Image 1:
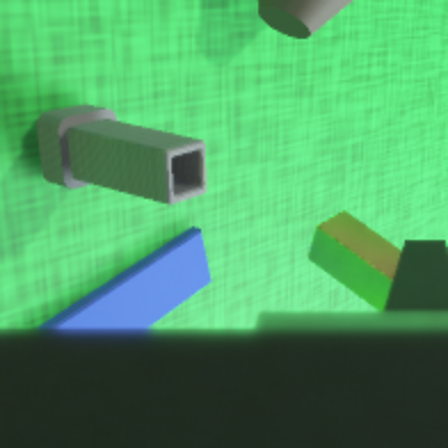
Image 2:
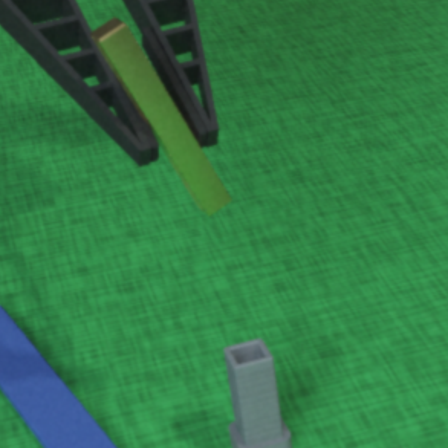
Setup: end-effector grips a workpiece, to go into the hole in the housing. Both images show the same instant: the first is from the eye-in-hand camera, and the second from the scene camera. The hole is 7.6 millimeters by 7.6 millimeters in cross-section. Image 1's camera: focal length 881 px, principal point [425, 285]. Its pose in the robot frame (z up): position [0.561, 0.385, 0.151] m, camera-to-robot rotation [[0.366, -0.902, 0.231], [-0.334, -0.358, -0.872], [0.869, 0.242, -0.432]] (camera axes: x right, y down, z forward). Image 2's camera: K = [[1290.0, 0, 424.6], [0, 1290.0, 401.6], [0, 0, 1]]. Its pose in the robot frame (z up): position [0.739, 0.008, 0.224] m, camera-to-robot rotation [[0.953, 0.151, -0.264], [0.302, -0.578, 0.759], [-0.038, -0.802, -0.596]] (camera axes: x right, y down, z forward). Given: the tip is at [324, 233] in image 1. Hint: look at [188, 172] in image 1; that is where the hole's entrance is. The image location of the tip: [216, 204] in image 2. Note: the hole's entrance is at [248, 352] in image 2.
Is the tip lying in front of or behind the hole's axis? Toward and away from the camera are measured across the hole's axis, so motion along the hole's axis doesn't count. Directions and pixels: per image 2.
Behind
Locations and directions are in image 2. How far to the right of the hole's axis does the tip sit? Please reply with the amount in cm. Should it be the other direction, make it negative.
-0.3
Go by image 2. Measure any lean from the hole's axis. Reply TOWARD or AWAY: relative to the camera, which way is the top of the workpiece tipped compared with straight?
TOWARD
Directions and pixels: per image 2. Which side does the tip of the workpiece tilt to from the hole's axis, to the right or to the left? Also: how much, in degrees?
20.5° right
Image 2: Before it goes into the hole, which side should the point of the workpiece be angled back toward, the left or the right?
It should be angled back toward the left.
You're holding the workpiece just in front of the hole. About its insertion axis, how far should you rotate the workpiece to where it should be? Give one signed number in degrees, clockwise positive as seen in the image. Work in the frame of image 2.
+7.7°
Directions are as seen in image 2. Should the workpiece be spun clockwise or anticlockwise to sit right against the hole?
clockwise
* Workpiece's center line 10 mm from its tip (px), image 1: [371, 266]
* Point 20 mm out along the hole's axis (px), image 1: [270, 193]
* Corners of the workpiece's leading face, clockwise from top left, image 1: [316, 225], [341, 211], [332, 240], [307, 255]
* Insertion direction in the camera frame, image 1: [-0.87, -0.24, 0.43]
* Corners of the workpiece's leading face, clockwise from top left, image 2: [200, 207], [221, 193], [231, 201], [210, 216]
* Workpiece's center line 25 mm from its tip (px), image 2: [166, 124]
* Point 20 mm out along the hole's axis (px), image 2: [238, 287]
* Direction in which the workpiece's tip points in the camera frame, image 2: [0.37, 0.67, 0.65]
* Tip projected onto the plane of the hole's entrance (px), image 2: [235, 334]
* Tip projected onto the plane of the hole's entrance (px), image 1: [149, 187]
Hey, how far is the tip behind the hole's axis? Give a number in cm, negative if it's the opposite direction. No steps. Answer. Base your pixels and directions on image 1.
-0.9
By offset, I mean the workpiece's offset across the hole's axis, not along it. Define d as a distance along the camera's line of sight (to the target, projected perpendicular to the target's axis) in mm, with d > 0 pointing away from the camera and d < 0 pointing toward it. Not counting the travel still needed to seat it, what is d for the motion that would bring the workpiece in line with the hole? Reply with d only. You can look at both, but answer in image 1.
9
